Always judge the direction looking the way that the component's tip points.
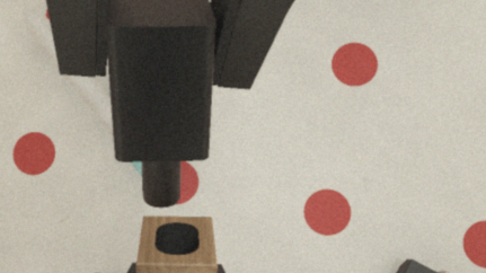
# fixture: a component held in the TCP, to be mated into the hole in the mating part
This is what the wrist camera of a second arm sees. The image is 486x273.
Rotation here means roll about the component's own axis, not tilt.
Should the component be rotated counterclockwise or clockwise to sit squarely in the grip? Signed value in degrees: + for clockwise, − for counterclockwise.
-2
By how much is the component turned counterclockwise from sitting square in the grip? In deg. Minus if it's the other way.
-2
